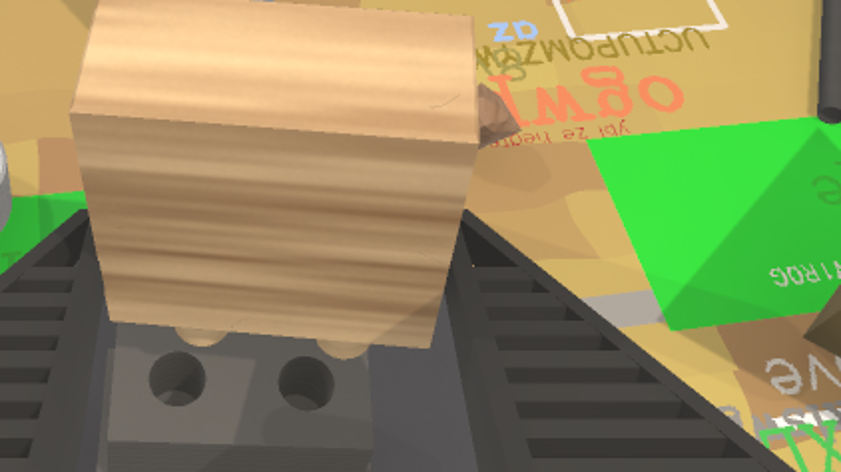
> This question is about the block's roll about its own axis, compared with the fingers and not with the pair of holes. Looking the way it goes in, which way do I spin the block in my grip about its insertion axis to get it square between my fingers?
Counterclockwise

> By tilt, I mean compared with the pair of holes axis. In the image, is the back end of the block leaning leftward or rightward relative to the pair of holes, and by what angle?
Leftward, 5°

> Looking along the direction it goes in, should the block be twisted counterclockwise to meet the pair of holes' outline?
Yes.

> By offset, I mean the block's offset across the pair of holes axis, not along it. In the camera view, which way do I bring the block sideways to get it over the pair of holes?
To the left
